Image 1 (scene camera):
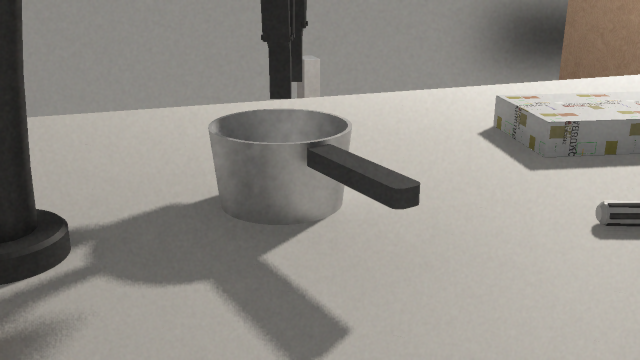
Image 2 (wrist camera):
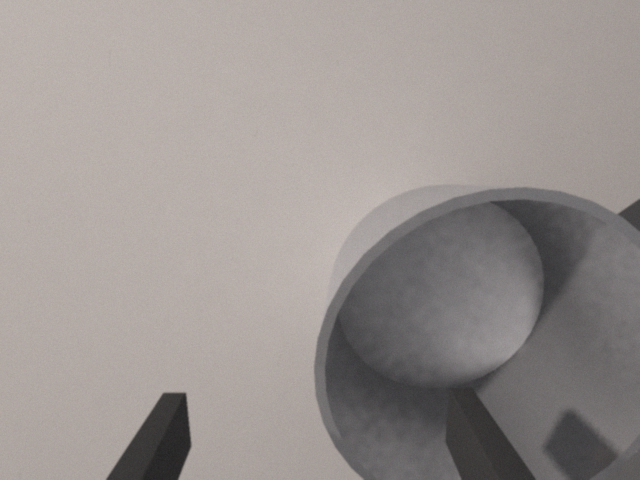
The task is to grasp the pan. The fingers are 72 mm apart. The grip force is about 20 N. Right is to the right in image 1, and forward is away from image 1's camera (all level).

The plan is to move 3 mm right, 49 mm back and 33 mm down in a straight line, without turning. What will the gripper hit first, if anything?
The pan
